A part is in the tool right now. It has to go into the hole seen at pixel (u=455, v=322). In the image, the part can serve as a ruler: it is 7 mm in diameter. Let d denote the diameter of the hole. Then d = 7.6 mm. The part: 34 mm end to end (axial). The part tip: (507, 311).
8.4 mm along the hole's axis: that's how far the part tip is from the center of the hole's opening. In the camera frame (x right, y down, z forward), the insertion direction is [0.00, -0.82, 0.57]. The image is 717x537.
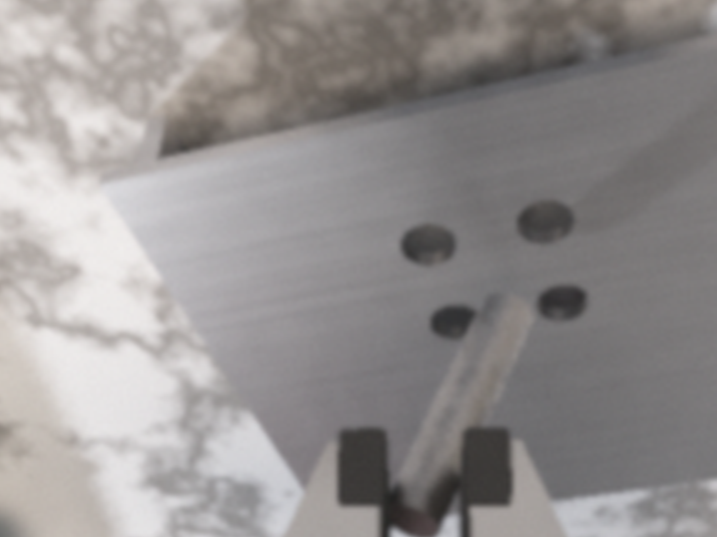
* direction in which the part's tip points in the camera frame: [0.36, -0.77, 0.53]
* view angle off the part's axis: 49°
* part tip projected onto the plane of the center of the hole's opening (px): (503, 265)
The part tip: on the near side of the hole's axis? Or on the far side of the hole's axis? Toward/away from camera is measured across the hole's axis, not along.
near side
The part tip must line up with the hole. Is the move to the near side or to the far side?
far side
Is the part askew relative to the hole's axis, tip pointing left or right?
right
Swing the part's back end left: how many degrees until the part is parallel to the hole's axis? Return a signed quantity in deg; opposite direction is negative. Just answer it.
-21
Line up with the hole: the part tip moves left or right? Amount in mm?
left, 7 mm
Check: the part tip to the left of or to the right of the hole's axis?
right
